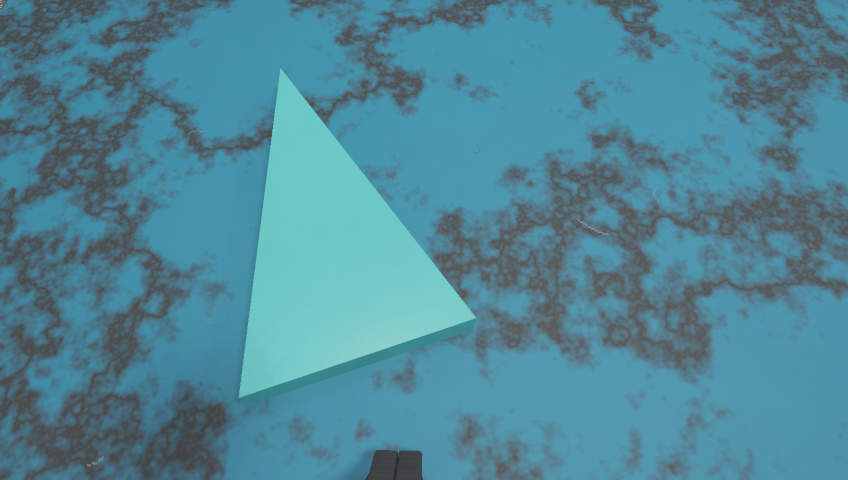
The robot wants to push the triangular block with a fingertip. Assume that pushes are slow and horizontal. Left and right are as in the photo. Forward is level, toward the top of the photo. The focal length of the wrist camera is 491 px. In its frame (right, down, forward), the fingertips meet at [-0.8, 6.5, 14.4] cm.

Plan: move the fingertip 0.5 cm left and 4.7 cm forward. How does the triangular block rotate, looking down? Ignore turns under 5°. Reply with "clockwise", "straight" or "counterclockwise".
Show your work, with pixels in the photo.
The push goes from [398, 462] to [385, 310].
In the photo, it goes mostly up.
The center of mass is at [332, 248].
The push's line passes right of the center of mass.
Pushing up, right of the center of mass, turns it counterclockwise.
Answer: counterclockwise
